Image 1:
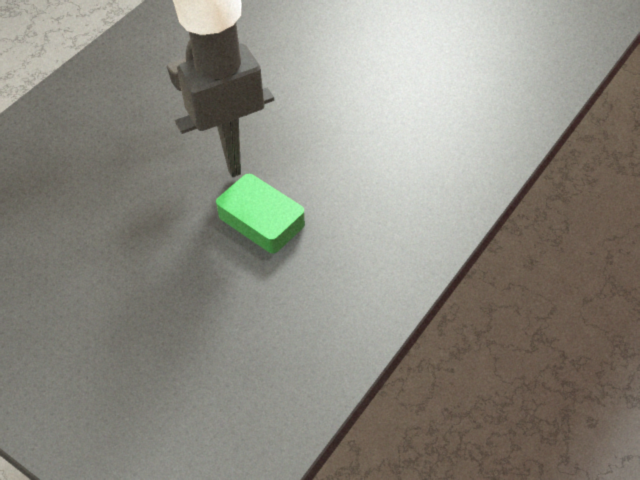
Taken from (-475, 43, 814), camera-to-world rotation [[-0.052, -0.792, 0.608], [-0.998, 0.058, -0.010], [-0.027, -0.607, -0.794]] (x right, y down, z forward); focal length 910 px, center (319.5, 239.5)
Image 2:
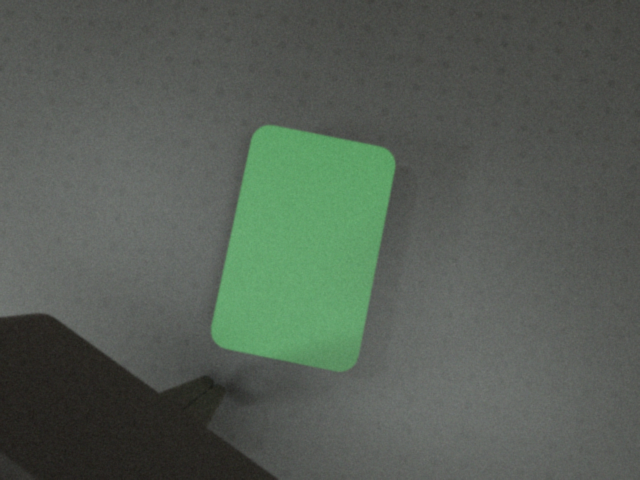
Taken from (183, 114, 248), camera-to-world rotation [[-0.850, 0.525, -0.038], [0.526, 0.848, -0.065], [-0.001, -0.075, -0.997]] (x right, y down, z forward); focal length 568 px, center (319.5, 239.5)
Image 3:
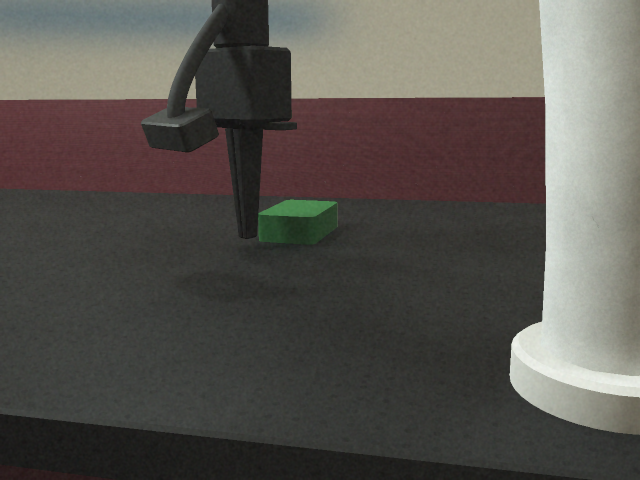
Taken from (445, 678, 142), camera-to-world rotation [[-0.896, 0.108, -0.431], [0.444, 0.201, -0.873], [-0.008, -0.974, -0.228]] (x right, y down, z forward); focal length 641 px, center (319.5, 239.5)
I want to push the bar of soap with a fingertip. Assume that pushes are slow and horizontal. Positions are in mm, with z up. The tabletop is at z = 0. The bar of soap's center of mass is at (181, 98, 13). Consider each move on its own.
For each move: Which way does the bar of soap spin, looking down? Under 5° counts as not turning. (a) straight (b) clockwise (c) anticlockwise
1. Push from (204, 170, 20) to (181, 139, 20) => c
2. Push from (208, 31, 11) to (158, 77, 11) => b
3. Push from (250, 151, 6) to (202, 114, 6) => a
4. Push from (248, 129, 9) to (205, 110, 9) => a
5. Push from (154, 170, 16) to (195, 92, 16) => b
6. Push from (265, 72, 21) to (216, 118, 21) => c
